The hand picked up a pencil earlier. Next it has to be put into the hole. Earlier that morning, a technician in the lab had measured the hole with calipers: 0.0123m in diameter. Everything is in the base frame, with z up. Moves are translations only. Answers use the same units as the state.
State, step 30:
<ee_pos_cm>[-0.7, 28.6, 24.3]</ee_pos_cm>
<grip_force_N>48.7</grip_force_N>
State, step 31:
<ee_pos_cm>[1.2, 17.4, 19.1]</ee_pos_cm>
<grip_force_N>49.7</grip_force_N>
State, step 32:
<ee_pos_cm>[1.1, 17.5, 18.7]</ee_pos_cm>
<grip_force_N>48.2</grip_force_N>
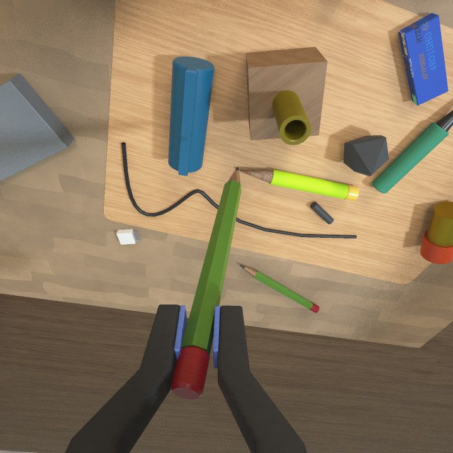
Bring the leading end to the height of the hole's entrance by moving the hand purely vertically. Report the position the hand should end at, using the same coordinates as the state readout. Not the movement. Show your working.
Now at [1.1, 17.5, 18.7]
Move by [0.0, 0.0, -0.1]
x: 1.1 + 0.0 = 1.1
y: 17.5 + 0.0 = 17.5
z: 18.7 - 0.1 = 18.6
Answer: [1.1, 17.5, 18.6]

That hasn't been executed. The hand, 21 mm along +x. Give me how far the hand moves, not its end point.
[2.1, 0.0, 0.0]

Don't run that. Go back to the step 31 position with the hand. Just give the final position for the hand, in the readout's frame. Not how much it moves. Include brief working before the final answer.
Now at [1.1, 17.5, 18.7]
Move by [0.1, -0.1, 0.4]
x: 1.1 + 0.1 = 1.2
y: 17.5 - 0.1 = 17.4
z: 18.7 + 0.4 = 19.1
Answer: [1.2, 17.4, 19.1]

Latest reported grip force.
48.2 N
